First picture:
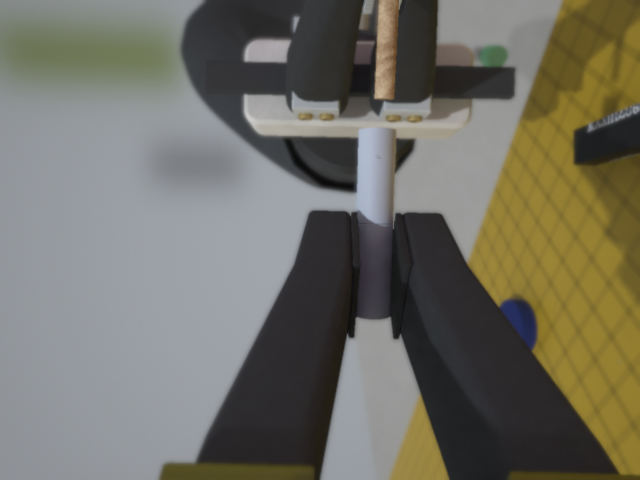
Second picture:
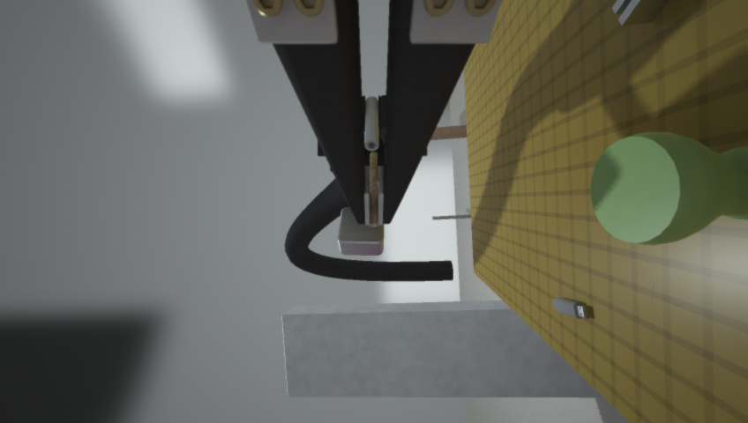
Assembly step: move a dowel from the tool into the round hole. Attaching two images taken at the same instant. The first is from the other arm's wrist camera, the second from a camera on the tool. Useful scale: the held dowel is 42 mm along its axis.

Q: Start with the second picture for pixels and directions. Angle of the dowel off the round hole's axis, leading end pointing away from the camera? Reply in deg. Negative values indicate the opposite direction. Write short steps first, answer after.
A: If it were straight, the dowel would be seen about 45° from end-on
It's seen about 53° from end-on
Its rear end leans 53 - 45 = 8° away from the camera, so its leading end points toward the camera
Final answer: -8
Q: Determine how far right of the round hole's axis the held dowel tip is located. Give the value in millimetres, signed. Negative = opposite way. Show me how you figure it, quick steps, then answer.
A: Leading end at (373, 154), round hole at (371, 145)
Gap along the axis ≈ 6.5 mm
Pushed straight in, it lands at (373, 145)
Its miss has a component of 2.1 px right
Scale that way ≈ 1.81 px/mm
Offset = 2.1 / 1.81 = 1.2 mm
Final answer: 1.2
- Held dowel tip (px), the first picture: (384, 98)
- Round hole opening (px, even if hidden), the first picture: (377, 130)
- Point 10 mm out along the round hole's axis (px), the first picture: (379, 81)
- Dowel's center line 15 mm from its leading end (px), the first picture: (387, 21)
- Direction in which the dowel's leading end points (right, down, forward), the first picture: [-0.02, 0.97, 0.23]
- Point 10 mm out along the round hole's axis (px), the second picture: (371, 158)
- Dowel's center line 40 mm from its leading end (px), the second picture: (374, 222)
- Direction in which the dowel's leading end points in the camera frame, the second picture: [0.00, -0.90, 0.43]
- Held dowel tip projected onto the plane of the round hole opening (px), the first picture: (383, 130)
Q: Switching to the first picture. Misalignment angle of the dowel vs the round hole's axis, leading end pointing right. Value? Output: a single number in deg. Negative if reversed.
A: -1
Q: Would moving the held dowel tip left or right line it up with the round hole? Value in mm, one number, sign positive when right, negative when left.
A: -1.2
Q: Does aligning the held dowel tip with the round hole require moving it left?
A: Yes
